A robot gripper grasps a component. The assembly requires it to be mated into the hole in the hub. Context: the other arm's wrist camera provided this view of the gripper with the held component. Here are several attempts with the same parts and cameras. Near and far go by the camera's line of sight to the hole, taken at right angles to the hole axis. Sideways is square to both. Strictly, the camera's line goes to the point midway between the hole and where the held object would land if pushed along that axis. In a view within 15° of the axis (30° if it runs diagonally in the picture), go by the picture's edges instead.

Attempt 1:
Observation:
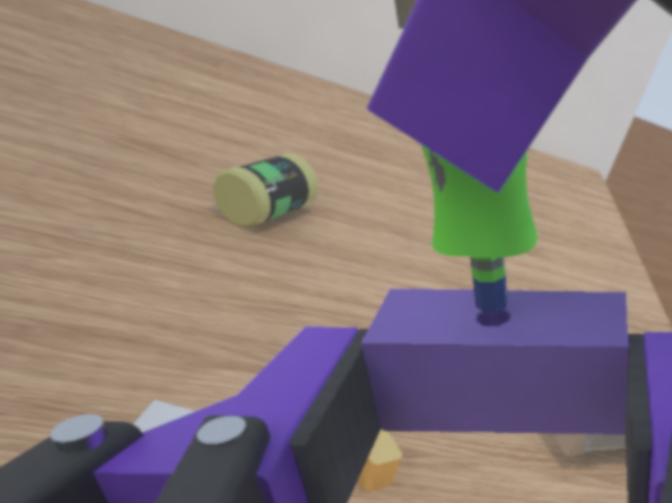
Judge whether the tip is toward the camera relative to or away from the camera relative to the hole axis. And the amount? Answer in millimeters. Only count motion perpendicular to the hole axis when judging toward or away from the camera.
0 mm

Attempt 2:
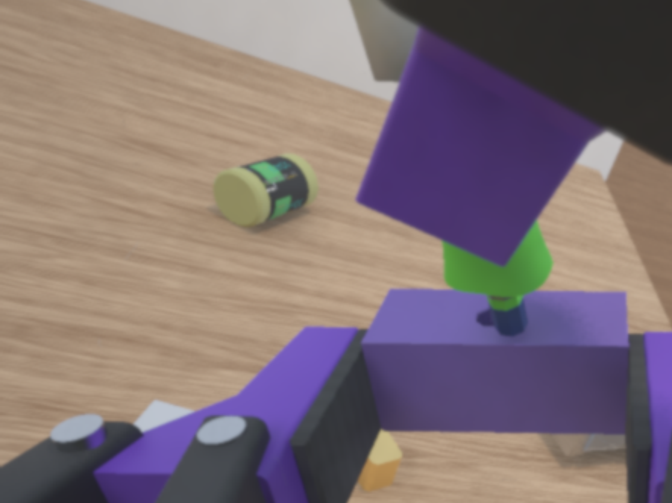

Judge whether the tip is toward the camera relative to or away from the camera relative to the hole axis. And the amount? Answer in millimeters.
Toward, 4 mm

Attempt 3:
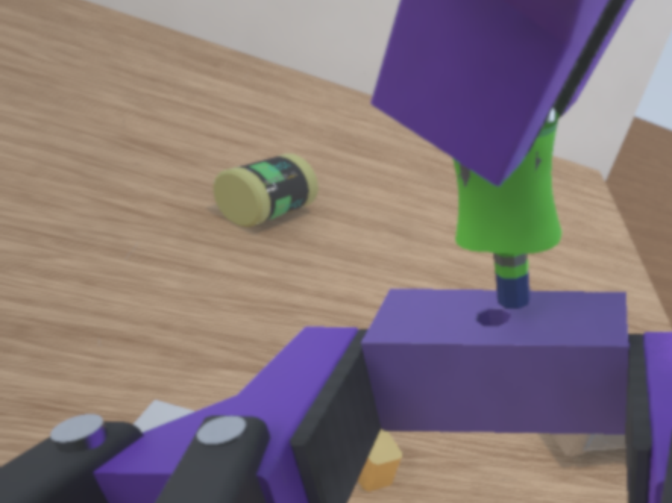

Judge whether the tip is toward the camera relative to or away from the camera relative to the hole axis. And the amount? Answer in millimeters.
Toward, 1 mm

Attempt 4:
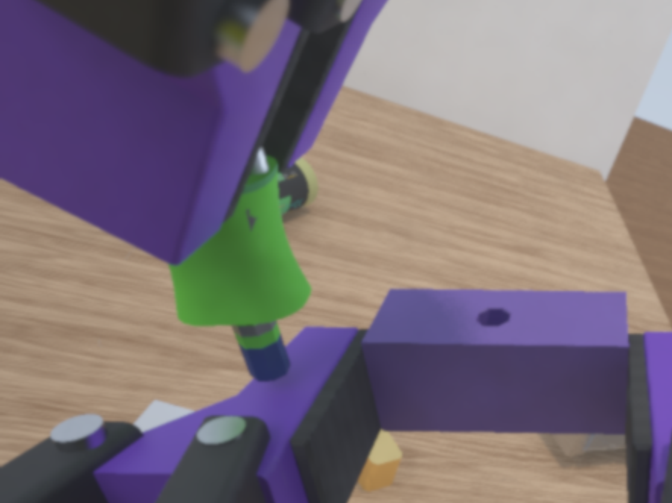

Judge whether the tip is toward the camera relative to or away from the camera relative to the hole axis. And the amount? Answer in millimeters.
Toward, 5 mm

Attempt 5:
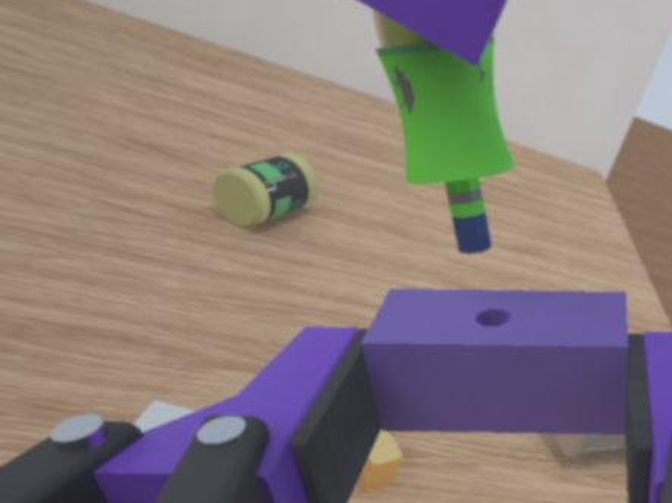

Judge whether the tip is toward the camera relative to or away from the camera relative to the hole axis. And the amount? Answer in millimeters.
0 mm

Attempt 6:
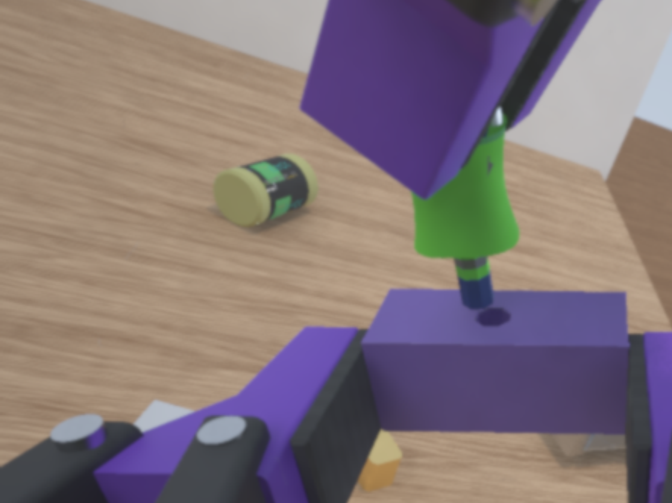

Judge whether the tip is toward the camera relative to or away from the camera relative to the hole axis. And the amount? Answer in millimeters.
Away, 1 mm
